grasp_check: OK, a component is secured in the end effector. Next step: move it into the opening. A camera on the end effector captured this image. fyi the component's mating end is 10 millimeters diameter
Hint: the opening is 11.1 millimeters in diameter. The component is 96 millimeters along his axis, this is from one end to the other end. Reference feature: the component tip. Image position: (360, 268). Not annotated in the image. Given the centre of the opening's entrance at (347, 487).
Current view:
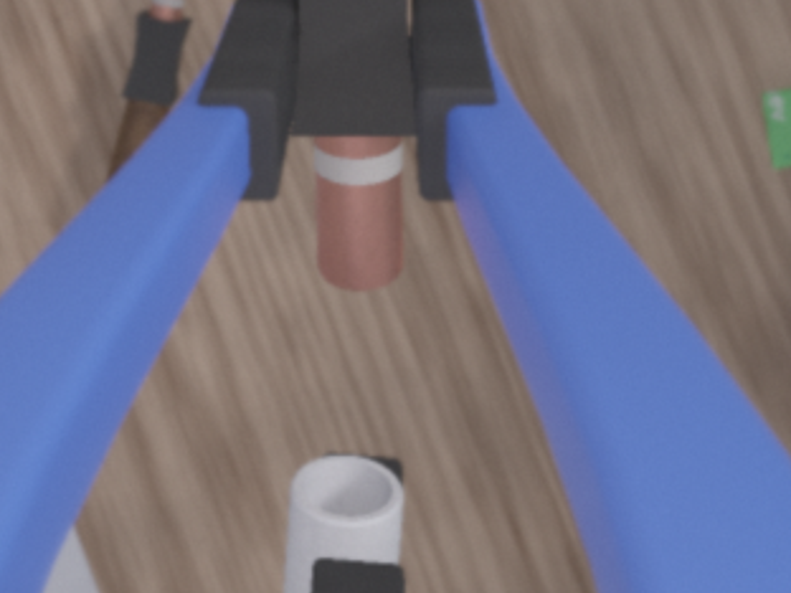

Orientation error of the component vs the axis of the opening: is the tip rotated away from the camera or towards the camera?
away
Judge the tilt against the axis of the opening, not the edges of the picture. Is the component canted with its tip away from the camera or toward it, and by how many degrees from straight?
Tip away from the camera, 6°
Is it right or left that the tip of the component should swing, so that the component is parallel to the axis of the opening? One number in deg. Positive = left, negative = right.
5
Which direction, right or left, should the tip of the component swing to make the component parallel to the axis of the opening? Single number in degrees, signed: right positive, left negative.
-5
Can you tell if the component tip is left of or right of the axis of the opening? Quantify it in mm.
left, 0.3 mm
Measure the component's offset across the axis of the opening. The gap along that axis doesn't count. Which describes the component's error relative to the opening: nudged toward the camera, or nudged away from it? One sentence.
It's nudged toward the camera.
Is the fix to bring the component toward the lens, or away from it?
Away from the lens, 3.5 mm.
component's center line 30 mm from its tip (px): (355, 24)
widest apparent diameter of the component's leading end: 81 px
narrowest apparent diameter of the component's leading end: 44 px
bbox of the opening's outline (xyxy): [302, 460, 392, 516]
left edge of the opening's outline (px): (302, 483)
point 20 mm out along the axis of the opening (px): (358, 330)
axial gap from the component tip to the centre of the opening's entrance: 29.4 mm
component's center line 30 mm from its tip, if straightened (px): (377, 17)
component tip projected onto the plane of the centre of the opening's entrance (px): (343, 505)
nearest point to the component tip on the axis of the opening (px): (363, 255)
